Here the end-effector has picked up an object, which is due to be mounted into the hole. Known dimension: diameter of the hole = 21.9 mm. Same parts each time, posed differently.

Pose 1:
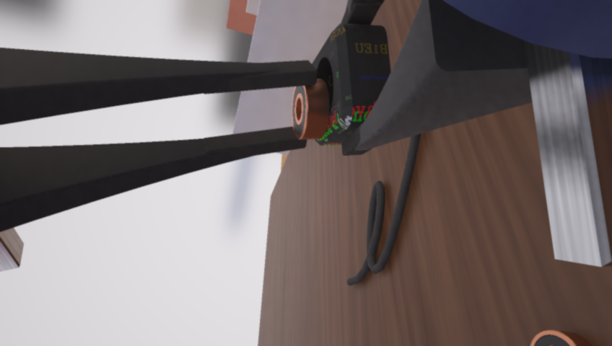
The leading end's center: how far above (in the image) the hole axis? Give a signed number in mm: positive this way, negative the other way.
-6.9

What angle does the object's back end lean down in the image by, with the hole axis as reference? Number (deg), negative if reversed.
-2.1

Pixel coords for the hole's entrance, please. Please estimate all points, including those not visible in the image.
(323, 89)

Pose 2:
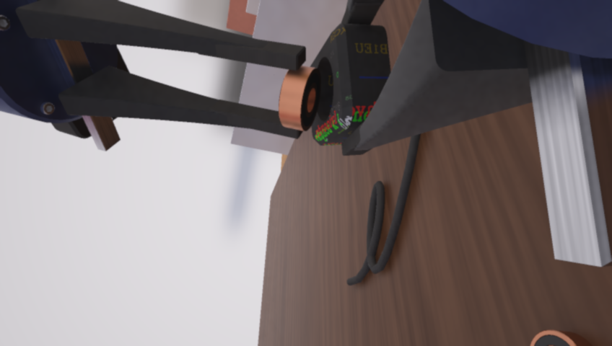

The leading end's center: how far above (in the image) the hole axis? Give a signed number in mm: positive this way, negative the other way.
-3.5

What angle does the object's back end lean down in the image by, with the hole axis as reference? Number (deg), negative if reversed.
-9.8

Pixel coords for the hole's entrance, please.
(323, 89)

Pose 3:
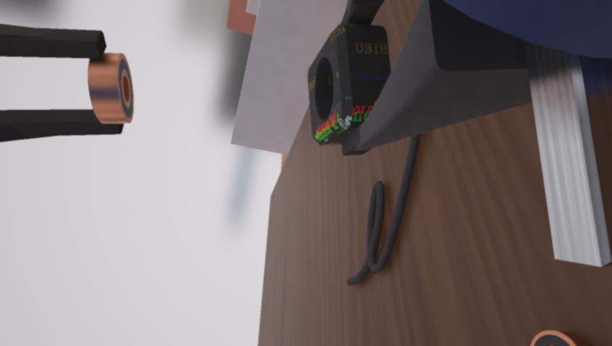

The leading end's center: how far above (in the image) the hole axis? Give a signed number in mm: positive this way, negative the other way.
0.0

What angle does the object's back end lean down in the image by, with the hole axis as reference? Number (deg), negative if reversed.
0.0

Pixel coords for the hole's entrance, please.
(323, 89)

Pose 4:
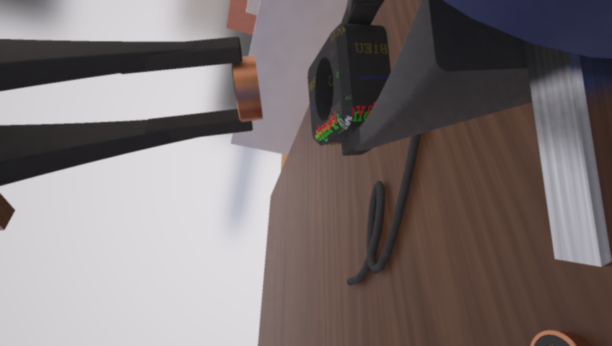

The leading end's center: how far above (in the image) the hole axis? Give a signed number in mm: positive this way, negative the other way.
+0.5

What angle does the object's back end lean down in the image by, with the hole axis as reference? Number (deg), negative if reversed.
+6.3

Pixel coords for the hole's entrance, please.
(323, 89)
